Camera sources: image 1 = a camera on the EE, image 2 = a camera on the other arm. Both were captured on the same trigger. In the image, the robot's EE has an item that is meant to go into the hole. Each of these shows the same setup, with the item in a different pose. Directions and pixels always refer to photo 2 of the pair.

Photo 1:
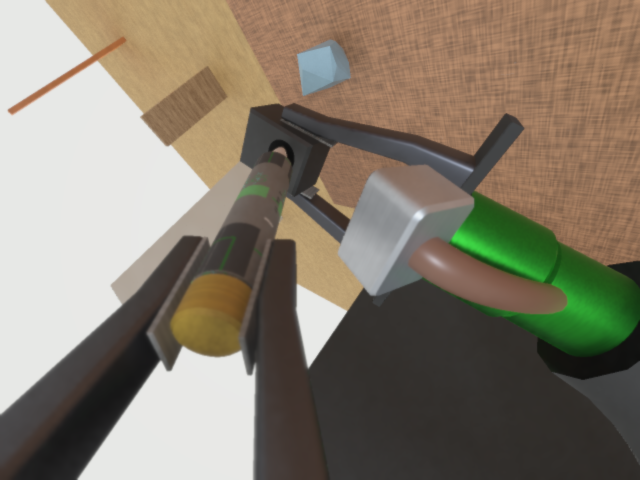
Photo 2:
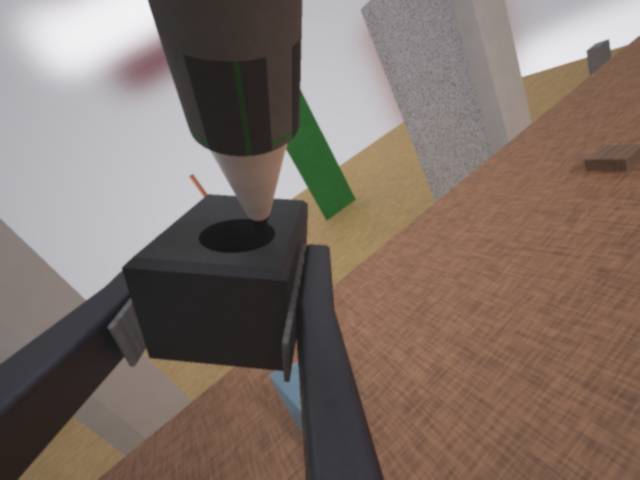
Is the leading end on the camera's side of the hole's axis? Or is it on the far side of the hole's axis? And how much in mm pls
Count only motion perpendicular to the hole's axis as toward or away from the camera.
camera's side, 1.7 mm
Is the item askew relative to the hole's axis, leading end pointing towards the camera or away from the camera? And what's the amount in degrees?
away, 27°
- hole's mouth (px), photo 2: (237, 234)
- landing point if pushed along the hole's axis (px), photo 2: (261, 235)

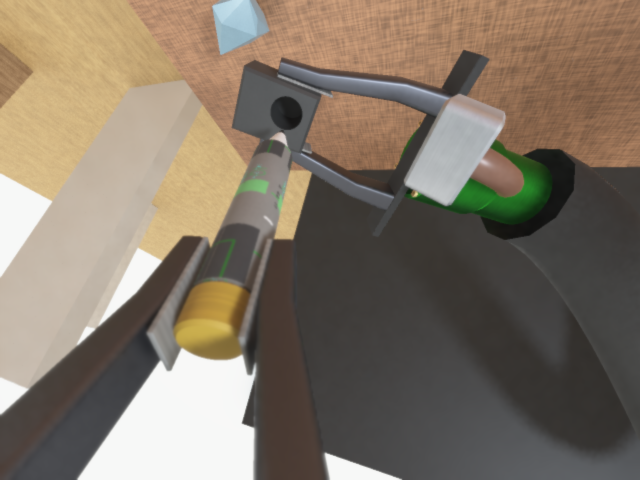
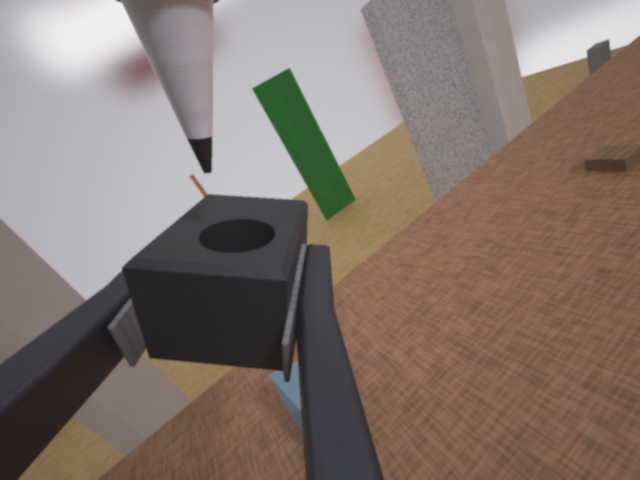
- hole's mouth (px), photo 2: (237, 234)
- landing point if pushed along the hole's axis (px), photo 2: (215, 235)

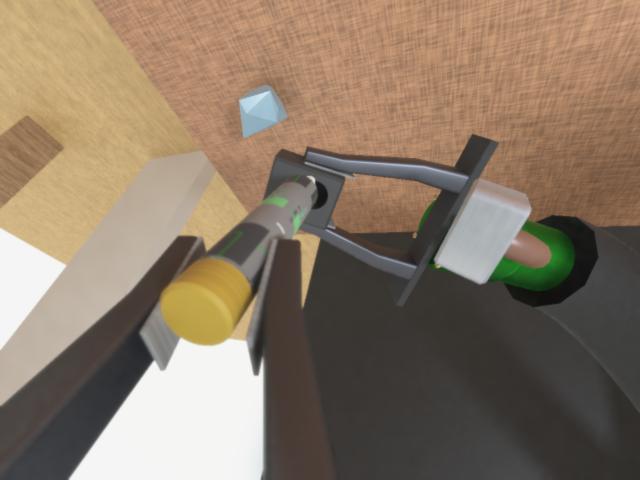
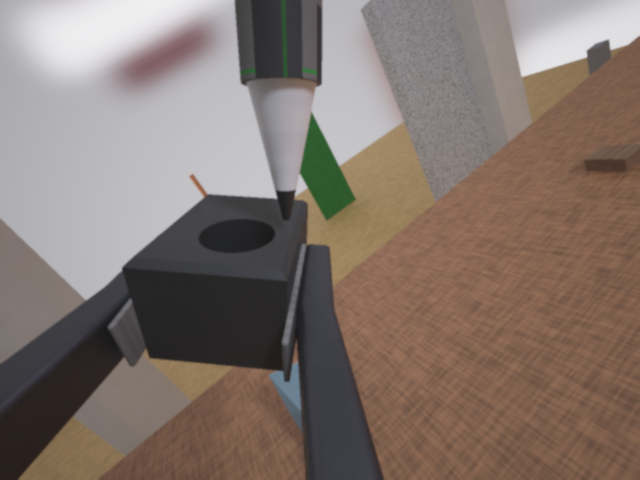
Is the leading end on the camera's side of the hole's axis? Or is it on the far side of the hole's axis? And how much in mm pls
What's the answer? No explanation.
far side, 0.5 mm
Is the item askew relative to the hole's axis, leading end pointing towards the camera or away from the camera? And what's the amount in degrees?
towards, 9°
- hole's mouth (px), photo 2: (237, 234)
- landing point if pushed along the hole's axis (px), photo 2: (286, 231)
